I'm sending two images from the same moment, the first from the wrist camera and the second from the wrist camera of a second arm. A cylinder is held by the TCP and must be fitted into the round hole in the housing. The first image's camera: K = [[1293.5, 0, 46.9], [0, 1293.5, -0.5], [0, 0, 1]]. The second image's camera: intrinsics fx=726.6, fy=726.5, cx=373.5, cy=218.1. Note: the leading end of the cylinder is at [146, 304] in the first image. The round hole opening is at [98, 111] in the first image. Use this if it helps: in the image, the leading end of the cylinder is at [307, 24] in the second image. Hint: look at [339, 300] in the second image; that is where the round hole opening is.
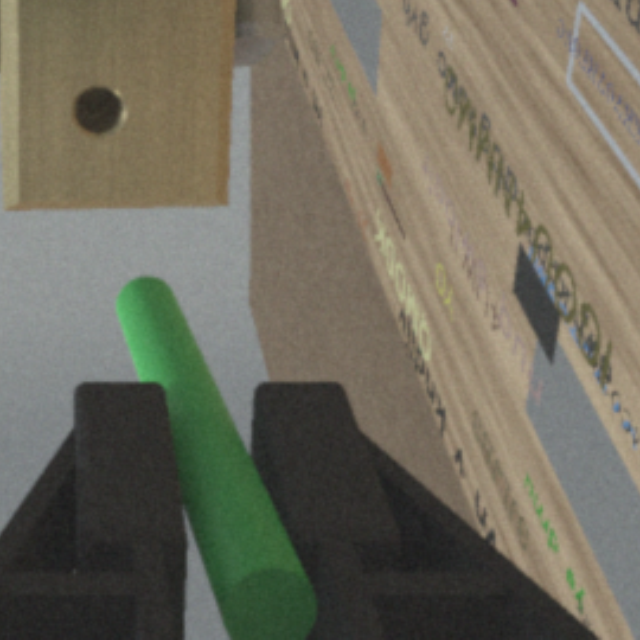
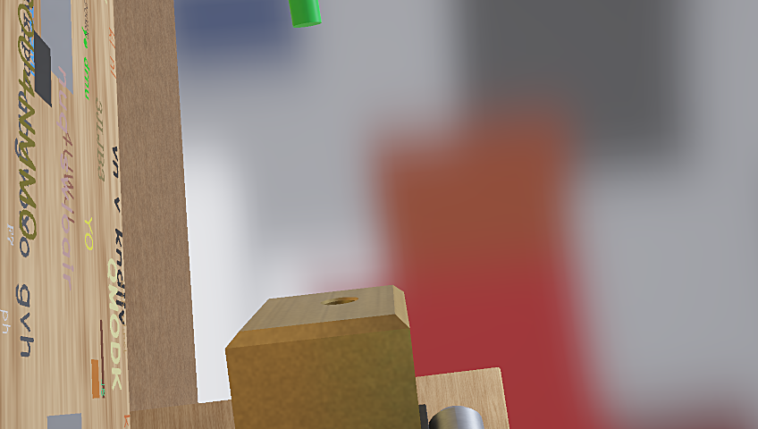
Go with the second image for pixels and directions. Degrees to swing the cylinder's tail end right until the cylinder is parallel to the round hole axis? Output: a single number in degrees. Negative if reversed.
3

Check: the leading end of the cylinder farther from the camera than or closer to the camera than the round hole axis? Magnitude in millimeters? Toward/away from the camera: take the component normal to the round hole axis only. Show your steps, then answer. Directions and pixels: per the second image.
The second image: tip at [307, 24], round hole at [339, 300]
The first image: tip at [146, 304], round hole at [98, 111]
Let g be the gap along the axis, d the offset away from the second image's camera, and s the offset to the right in the second image
s ≈ 0.1 mm
In the second image it looks 48.3 mm out along the axis: 0.99 g + 0.17 d = 48.3
In the first image it looks 16.7 mm out along the axis: 0.34 g + 0.93 d - 0.15 s = 16.7
Solving: g = 48.8 mm, d = 0.1 mm
Answer: 0.1 mm farther

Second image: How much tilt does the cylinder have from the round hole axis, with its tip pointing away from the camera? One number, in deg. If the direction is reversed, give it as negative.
5
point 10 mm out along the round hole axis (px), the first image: [106, 140]
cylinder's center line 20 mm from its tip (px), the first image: [191, 417]
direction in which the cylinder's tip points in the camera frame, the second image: [0.15, 0.98, 0.14]
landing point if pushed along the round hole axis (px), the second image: [340, 300]
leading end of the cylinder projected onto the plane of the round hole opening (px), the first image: [97, 114]

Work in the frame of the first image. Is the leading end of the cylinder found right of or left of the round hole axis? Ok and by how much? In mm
0.2 mm left
